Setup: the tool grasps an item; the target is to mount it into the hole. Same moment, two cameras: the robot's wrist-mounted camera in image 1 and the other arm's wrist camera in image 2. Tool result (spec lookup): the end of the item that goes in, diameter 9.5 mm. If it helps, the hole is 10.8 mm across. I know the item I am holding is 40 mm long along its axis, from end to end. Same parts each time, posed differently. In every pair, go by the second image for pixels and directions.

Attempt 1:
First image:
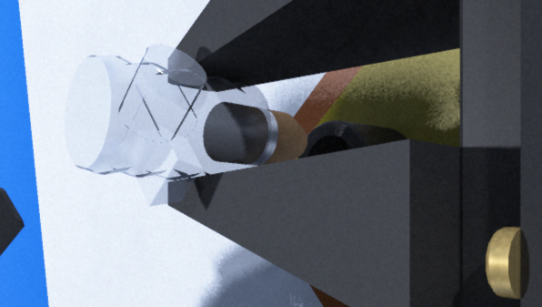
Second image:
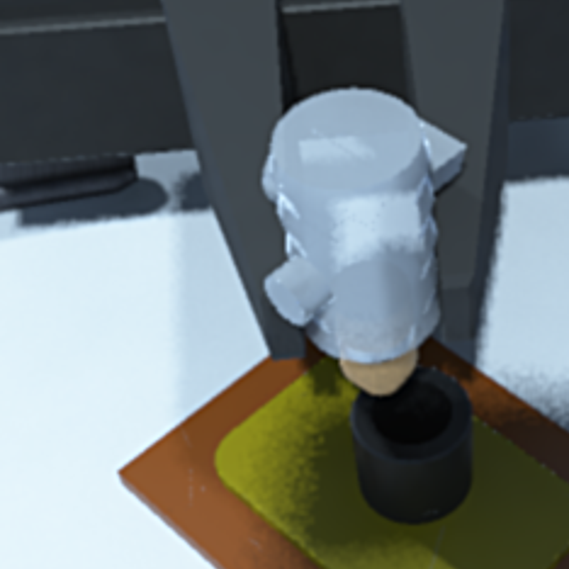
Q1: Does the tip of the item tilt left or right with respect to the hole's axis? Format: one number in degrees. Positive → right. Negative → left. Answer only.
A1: +2
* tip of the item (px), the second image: x=381, y=377
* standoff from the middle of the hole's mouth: 8.3 mm

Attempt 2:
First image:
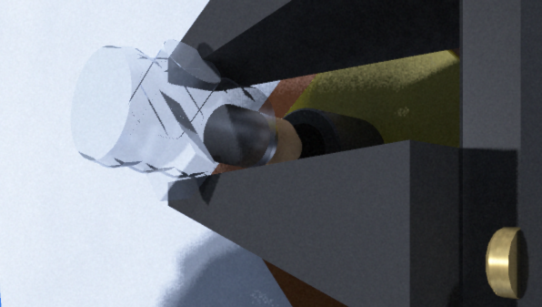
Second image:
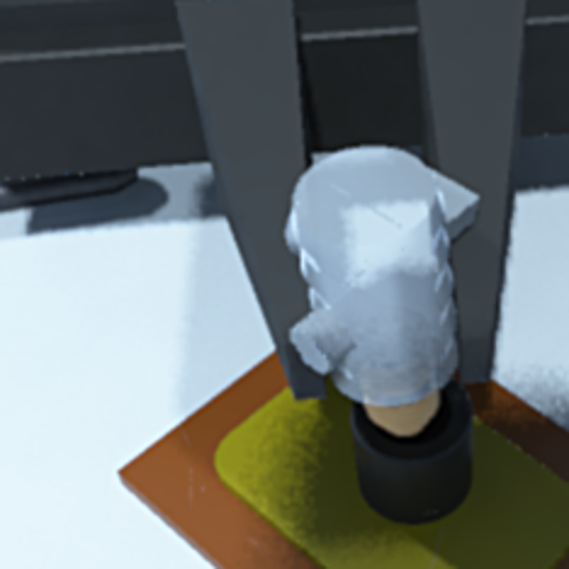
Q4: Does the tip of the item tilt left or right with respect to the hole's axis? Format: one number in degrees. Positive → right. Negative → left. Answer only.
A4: +4
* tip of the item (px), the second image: x=406, y=418
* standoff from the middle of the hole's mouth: 0.7 mm
